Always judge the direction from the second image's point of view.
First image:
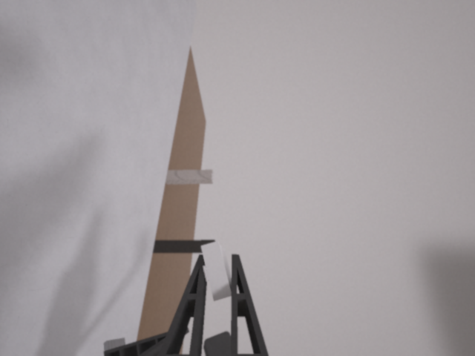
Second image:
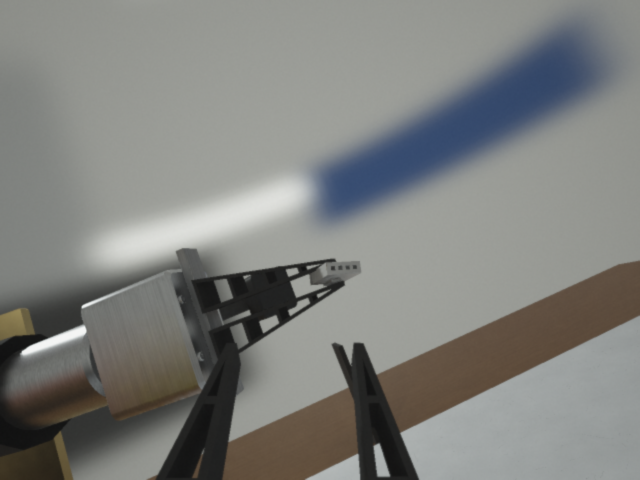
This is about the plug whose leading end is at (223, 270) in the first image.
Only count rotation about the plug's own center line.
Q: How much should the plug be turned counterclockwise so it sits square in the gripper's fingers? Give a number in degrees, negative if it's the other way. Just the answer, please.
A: 16

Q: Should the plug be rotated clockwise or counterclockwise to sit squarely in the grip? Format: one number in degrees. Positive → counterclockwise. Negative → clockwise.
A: 16
